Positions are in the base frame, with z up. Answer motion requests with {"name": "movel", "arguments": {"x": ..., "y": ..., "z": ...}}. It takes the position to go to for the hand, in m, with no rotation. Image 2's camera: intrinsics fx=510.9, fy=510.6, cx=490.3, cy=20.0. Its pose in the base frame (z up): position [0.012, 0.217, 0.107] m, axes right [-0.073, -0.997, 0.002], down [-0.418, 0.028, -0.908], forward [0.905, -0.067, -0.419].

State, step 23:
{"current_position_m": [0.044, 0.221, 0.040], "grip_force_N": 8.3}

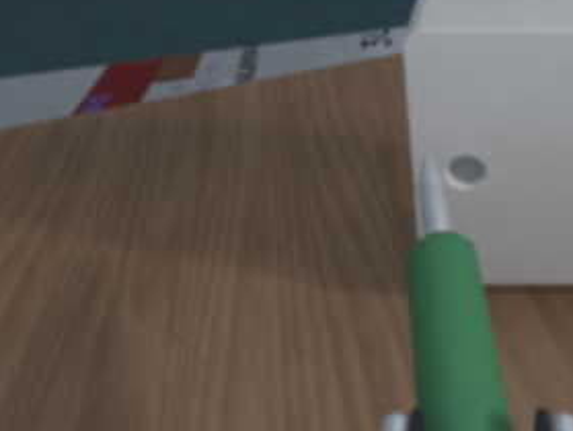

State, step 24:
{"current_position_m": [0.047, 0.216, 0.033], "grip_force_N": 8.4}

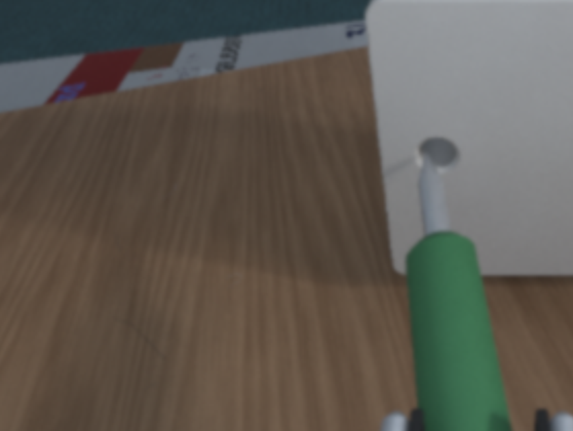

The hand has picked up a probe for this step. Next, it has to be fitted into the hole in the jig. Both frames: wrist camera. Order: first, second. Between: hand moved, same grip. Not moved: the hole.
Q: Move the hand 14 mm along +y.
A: {"name": "movel", "arguments": {"x": 0.047, "y": 0.230, "z": 0.033}}
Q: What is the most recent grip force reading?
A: 8.4 N
